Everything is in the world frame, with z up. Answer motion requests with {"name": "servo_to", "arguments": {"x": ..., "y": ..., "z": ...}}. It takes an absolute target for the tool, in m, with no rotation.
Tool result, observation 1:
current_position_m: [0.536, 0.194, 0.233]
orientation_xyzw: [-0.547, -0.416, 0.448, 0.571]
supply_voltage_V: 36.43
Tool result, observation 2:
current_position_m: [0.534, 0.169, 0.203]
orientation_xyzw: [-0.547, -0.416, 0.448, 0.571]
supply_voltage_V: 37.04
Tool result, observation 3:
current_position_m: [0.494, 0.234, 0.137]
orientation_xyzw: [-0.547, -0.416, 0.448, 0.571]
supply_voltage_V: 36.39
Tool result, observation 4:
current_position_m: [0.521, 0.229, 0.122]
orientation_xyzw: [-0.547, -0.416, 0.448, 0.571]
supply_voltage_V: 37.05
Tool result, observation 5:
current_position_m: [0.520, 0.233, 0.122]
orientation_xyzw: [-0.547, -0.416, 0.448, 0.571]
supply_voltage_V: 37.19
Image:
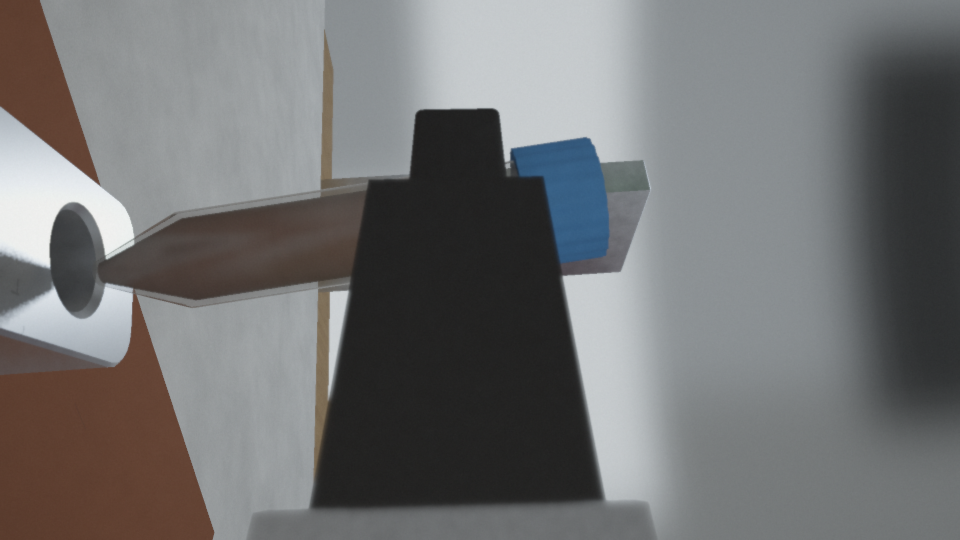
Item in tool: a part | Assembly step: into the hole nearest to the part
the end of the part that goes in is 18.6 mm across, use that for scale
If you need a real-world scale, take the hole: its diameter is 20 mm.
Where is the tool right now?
[0.520, 0.233, 0.122]
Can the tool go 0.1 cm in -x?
{"name": "servo_to", "arguments": {"x": 0.519, "y": 0.233, "z": 0.122}}
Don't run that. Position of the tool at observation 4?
[0.521, 0.229, 0.122]
